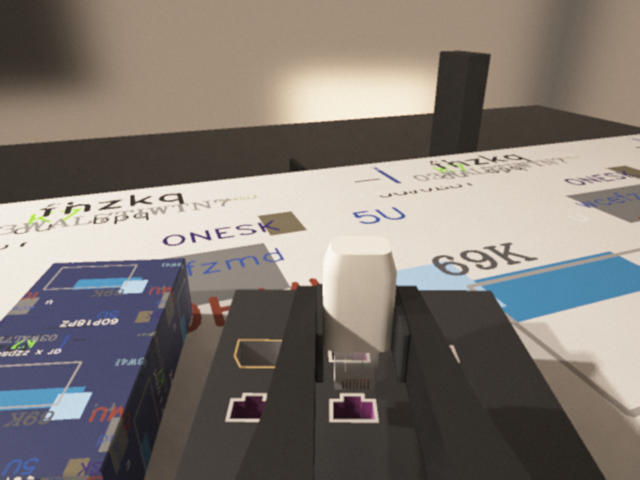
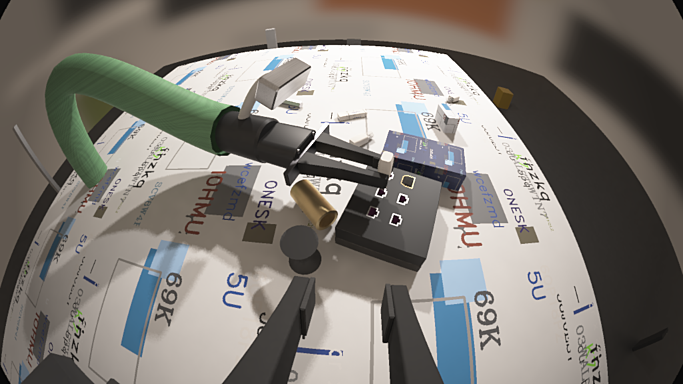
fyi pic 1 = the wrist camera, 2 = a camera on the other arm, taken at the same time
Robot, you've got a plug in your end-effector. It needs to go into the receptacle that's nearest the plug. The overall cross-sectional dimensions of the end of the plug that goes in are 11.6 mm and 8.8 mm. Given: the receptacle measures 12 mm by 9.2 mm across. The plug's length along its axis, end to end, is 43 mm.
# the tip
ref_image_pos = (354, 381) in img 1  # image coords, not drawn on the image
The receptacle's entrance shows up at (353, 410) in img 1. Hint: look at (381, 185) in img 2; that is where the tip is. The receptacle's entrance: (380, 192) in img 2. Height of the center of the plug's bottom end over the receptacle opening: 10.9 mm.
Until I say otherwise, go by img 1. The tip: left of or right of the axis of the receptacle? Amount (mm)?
0.0 mm

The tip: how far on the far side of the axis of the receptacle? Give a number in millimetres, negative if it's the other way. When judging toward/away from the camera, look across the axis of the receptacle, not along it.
0.1
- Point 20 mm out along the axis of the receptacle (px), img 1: (355, 356)
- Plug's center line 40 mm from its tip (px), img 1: (359, 257)
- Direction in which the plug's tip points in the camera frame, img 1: [0.00, 0.90, 0.44]
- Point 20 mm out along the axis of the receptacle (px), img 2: (382, 180)
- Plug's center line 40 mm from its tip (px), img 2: (386, 158)
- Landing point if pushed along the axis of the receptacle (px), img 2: (380, 192)
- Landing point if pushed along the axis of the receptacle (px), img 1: (353, 410)

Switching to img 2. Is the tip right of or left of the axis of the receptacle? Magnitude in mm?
Right, 0.1 mm
